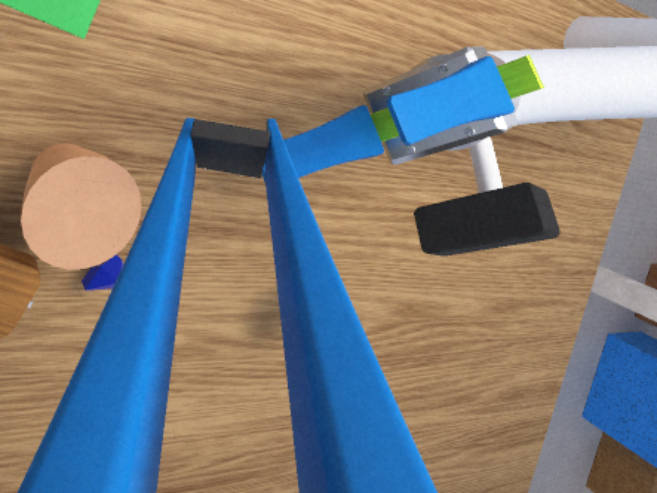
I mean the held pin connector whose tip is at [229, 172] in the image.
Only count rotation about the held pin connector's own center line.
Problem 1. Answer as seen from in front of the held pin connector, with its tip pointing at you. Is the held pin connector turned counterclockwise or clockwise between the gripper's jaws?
Counterclockwise

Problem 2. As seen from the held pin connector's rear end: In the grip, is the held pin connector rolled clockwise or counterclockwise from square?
Clockwise
